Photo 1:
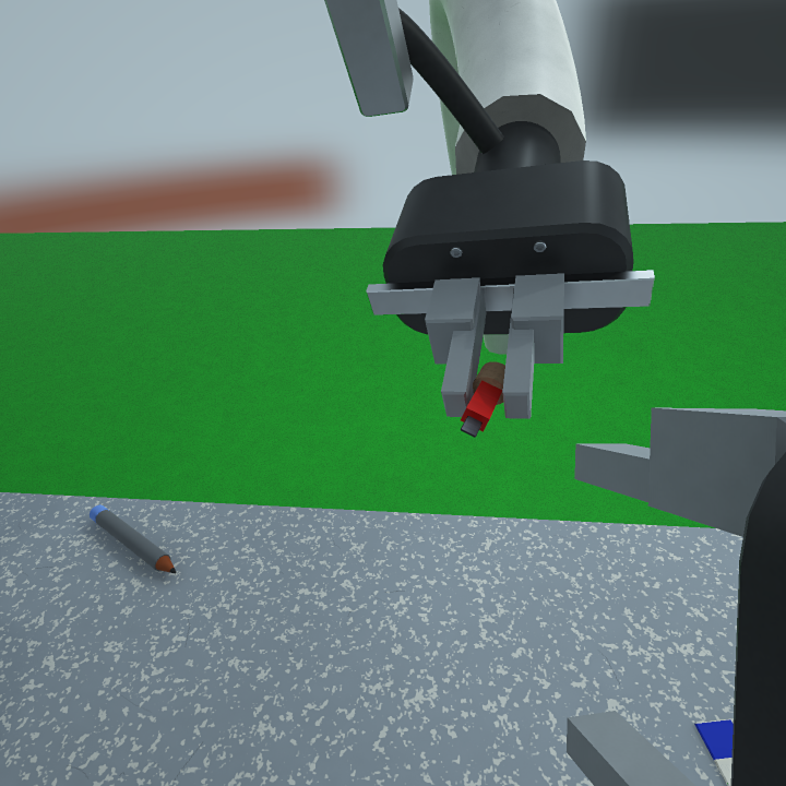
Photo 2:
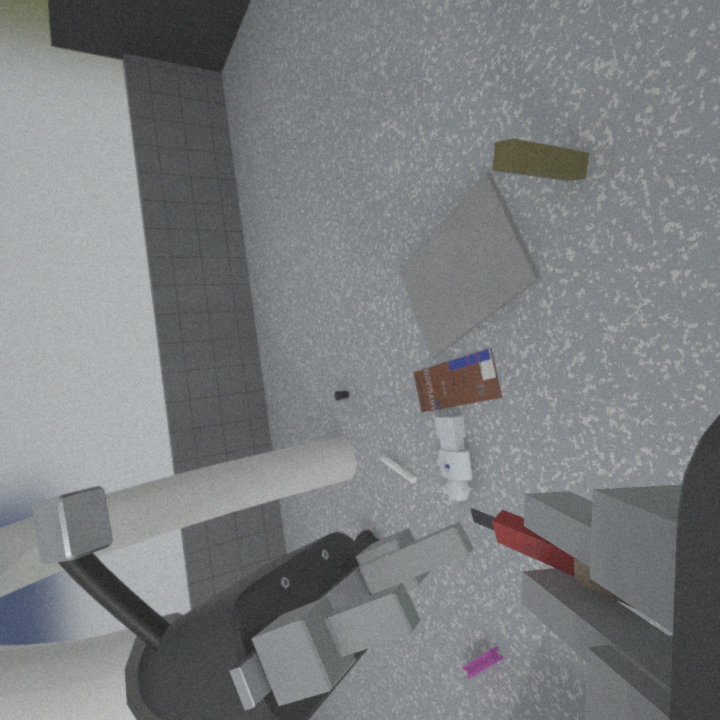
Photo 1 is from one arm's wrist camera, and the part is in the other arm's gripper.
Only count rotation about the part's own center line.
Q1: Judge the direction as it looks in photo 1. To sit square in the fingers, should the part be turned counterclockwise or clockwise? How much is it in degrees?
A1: counterclockwise, 26 deg
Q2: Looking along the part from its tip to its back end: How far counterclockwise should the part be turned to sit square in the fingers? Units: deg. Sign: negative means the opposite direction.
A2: 26
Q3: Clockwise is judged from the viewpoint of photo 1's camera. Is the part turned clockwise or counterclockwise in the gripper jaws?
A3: clockwise
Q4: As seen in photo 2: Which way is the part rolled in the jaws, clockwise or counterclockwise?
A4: counterclockwise
